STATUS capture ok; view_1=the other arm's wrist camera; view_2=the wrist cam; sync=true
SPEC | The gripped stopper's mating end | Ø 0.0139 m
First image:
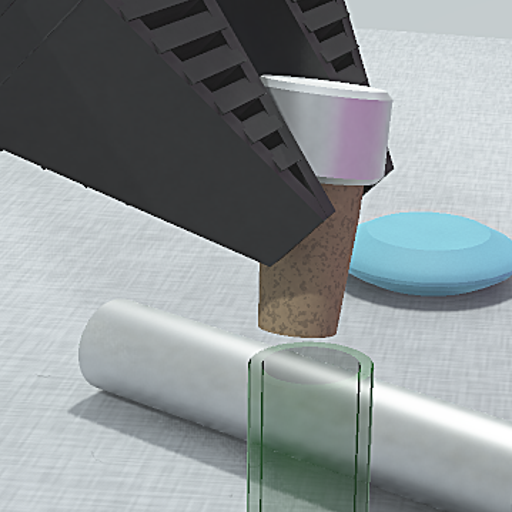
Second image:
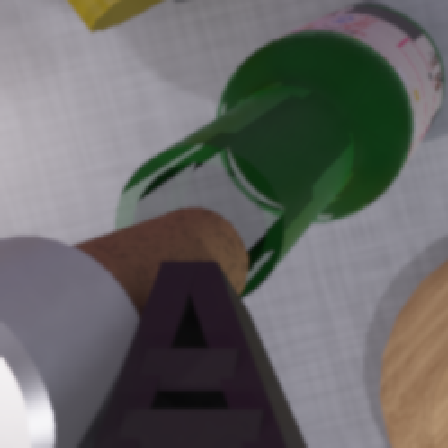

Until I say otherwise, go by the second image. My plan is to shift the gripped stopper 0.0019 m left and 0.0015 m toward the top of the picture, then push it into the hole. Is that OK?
Not yet. Tilt the gripped stopper's tail end 11° right, pivoting on its tip. Then make that move, and guide it straight in.
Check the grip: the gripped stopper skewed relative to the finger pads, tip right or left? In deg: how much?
right, 11°
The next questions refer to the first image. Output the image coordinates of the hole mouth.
(311, 365)
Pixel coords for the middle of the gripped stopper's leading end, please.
(297, 329)
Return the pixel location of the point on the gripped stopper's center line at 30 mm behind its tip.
(320, 120)
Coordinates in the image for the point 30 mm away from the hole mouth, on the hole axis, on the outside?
(316, 166)
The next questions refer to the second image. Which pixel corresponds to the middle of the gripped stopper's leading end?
(197, 260)
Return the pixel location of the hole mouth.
(199, 227)
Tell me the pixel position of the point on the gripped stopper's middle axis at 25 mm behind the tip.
(23, 363)
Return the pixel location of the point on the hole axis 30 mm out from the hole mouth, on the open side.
(63, 345)
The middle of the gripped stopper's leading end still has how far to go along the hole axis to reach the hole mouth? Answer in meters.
0.0060 m
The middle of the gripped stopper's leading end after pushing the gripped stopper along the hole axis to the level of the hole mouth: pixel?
(217, 241)
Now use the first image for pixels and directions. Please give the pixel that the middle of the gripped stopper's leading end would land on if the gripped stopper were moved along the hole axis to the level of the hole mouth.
(296, 367)
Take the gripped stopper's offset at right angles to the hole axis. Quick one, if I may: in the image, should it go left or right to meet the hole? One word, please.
right
